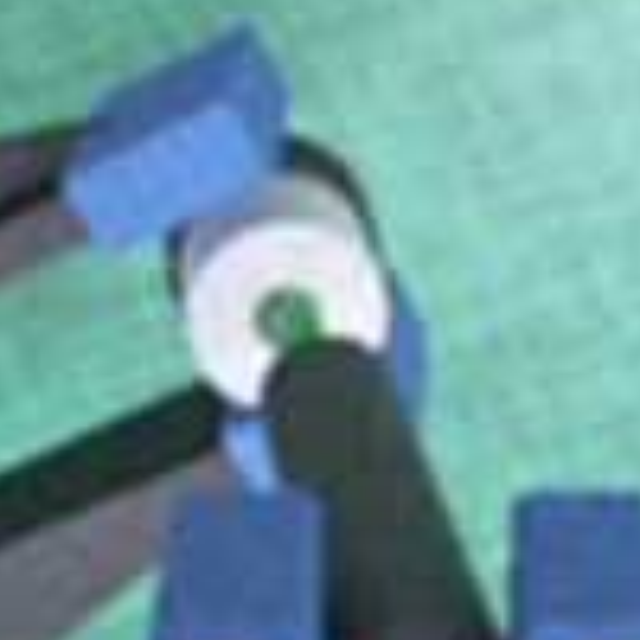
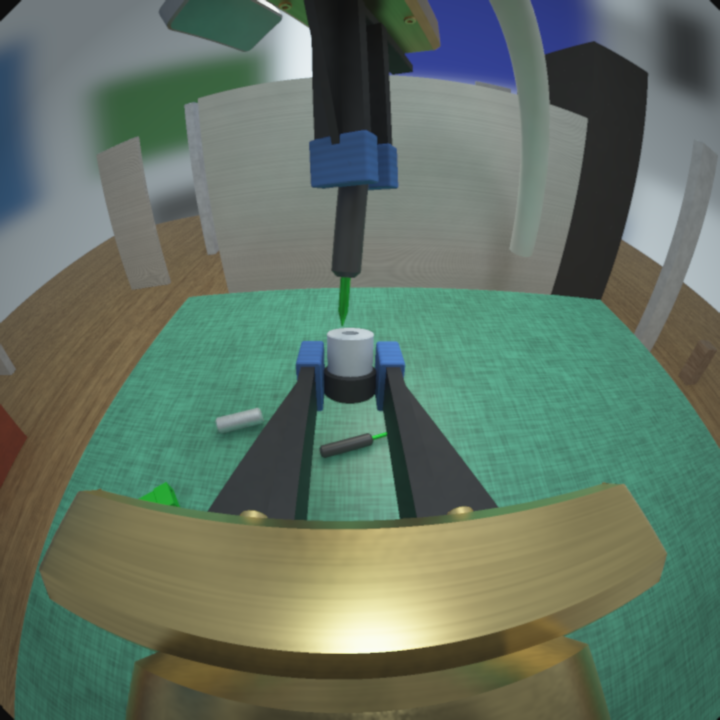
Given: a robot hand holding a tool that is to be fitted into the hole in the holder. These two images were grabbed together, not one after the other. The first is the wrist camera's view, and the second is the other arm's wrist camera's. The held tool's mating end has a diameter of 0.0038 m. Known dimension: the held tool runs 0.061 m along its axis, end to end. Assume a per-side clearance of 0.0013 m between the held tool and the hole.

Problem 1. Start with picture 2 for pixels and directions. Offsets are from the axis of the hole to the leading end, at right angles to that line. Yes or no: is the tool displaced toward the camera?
No
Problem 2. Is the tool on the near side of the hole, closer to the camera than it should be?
No
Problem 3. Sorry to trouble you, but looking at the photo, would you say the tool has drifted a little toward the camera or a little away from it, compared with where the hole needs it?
away
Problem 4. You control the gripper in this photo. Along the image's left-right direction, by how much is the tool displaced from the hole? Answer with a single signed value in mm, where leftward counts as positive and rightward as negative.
+3.0 mm
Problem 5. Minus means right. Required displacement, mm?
-3.0 mm
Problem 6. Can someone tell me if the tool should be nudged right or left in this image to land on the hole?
It should be nudged right.
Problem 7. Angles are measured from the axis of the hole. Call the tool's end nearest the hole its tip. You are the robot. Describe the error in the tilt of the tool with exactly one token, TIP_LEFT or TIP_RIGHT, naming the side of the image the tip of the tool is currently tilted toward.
TIP_LEFT
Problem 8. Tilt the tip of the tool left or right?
Right
